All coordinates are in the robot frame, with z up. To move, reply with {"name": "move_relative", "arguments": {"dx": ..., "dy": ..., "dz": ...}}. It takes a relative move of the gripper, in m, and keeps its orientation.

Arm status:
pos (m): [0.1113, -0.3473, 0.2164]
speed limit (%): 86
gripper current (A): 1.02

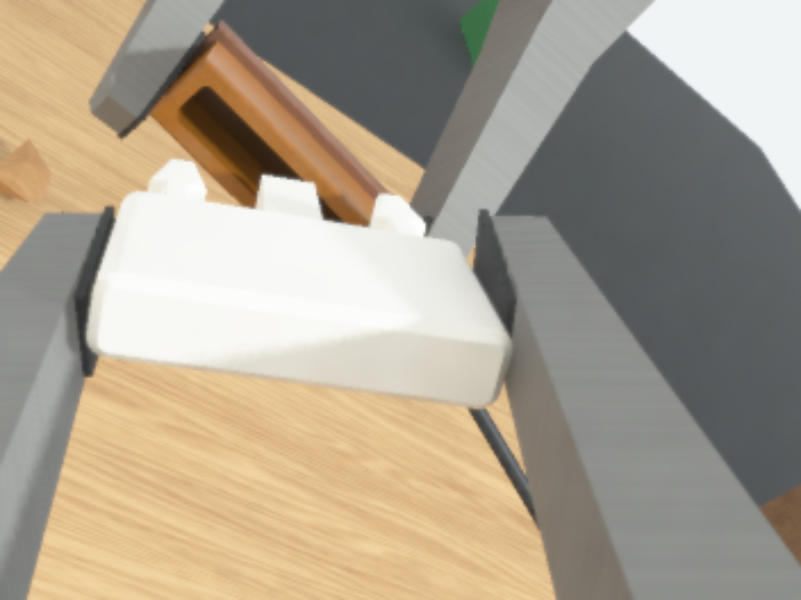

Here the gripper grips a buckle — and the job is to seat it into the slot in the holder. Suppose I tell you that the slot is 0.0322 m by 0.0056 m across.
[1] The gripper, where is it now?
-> [0.1113, -0.3473, 0.2164]
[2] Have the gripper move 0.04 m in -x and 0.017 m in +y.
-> {"name": "move_relative", "arguments": {"dx": -0.0400, "dy": 0.0170, "dz": 0.0000}}
